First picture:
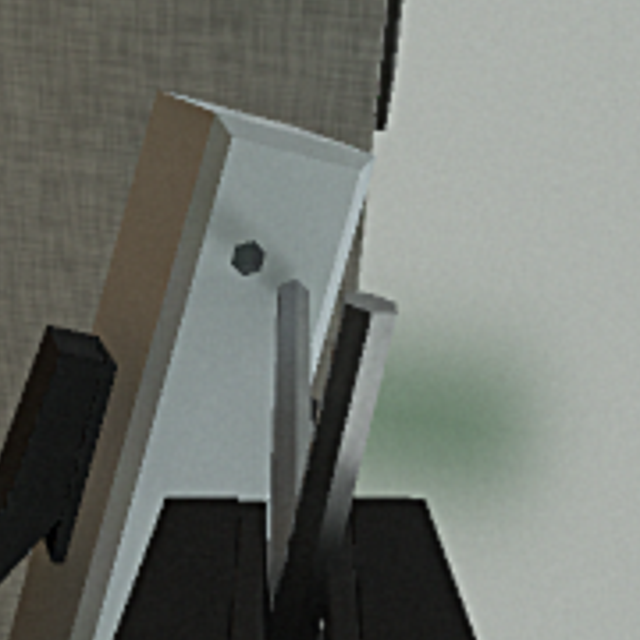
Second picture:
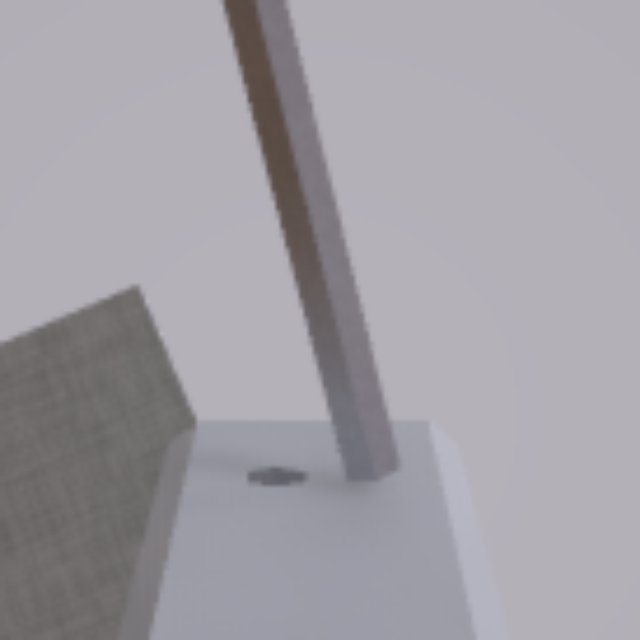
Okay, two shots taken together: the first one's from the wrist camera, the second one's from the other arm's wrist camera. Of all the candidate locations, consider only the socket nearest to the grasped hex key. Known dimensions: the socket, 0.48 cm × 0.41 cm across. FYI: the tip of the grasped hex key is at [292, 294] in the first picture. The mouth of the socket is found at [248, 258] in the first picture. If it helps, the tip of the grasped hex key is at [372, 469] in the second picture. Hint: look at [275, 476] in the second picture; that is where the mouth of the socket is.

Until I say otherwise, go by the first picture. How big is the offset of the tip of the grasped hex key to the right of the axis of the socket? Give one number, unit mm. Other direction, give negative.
6
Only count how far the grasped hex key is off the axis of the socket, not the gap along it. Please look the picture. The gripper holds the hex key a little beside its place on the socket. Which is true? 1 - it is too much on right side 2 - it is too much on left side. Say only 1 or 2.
1
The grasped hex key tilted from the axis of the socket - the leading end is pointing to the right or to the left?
Right
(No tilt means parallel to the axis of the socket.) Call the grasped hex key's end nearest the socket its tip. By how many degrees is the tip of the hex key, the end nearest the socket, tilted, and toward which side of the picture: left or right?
16° to the right
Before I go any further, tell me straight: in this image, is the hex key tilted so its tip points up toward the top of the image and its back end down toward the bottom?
Yes
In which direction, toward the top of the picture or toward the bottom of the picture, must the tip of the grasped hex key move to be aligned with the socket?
Up
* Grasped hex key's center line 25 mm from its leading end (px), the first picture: [292, 366]
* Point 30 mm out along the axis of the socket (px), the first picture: [315, 308]
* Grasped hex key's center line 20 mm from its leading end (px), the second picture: [304, 200]
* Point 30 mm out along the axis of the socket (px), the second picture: [273, 41]
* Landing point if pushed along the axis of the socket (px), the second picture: [372, 489]
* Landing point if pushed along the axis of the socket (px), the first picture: [289, 291]
